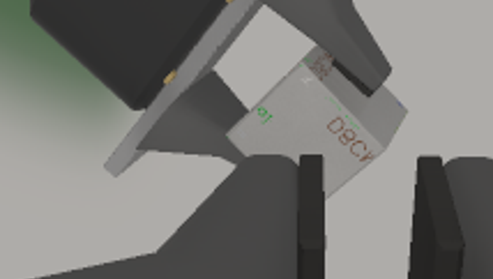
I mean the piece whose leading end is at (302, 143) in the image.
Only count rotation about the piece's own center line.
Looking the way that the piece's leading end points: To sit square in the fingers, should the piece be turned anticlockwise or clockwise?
clockwise
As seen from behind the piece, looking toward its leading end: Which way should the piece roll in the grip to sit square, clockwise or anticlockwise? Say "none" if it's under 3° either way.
clockwise
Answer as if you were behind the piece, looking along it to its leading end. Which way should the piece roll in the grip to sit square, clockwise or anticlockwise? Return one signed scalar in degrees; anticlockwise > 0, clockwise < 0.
-5
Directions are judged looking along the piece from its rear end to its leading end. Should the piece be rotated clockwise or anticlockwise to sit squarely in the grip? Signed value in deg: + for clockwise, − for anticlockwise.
5
